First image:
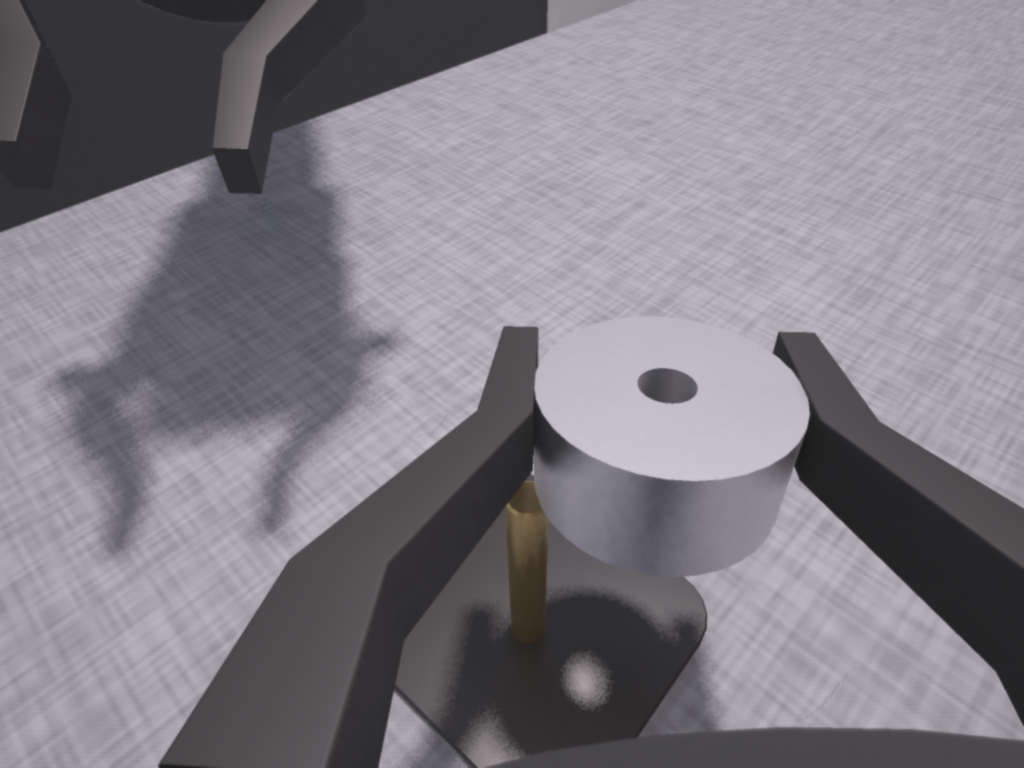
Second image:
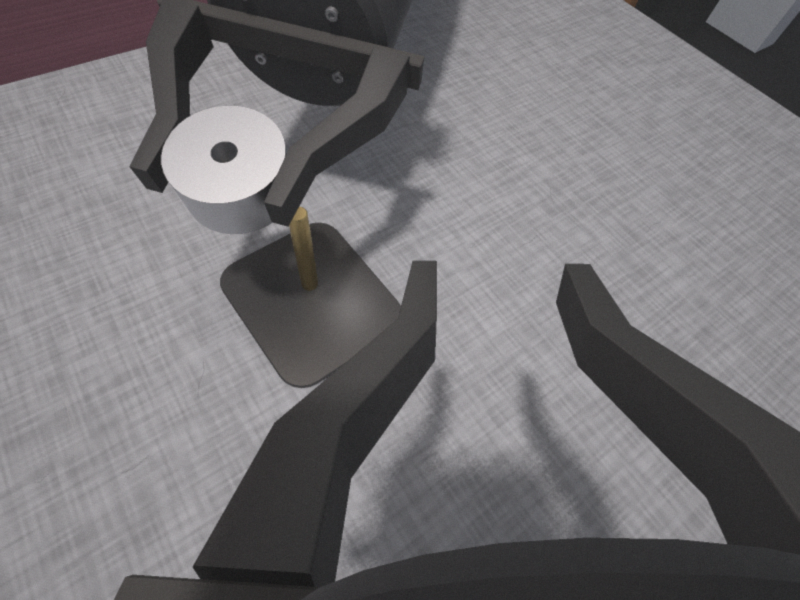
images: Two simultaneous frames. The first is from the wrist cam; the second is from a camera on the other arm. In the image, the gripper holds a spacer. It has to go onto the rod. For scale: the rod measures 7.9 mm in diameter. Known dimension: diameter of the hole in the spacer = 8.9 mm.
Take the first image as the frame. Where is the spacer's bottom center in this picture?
(652, 478)

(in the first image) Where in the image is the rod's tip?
(526, 497)

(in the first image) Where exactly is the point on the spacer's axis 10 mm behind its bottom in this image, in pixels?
(659, 433)

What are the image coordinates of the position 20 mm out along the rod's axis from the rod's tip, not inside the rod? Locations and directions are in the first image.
(526, 421)

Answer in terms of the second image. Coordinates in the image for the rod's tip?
(297, 213)

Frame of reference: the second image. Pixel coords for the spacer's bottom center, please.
(240, 187)

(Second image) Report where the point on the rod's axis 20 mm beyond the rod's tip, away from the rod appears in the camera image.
(290, 174)

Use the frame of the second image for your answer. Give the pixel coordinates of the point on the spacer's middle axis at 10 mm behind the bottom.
(232, 170)

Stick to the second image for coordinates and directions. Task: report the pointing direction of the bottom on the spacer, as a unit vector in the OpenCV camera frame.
[-0.05, 0.37, 0.93]

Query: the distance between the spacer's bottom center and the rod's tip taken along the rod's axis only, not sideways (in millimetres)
6.5

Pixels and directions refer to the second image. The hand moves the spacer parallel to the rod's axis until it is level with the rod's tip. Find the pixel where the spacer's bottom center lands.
(244, 199)

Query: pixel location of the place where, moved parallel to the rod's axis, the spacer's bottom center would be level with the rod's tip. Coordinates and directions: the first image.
(647, 501)

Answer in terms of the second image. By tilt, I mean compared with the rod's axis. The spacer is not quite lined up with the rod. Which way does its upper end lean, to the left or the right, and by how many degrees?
To the left, 4°

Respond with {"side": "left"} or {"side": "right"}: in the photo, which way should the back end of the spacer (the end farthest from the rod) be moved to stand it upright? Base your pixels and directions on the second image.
{"side": "right"}

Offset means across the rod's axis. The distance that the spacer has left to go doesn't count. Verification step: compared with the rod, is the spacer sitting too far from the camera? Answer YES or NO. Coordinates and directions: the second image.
YES

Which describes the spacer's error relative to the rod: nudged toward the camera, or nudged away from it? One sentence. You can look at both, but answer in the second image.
It's nudged away from the camera.

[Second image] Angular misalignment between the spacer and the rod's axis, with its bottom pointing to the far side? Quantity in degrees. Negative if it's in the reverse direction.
7

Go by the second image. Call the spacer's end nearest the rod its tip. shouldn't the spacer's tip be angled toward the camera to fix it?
yes

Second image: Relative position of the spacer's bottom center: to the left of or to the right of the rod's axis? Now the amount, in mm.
17.7 mm left

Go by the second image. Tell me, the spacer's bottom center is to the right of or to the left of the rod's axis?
left
